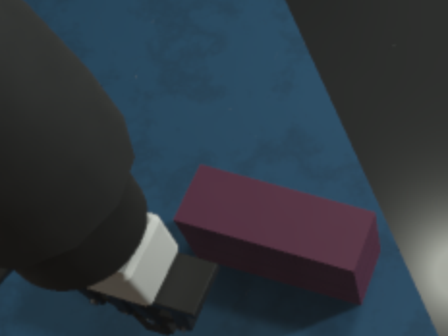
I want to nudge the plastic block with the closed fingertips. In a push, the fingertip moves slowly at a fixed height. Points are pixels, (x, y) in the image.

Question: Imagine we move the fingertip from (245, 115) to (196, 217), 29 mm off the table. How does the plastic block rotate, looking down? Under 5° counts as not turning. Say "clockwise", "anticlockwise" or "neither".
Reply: anticlockwise
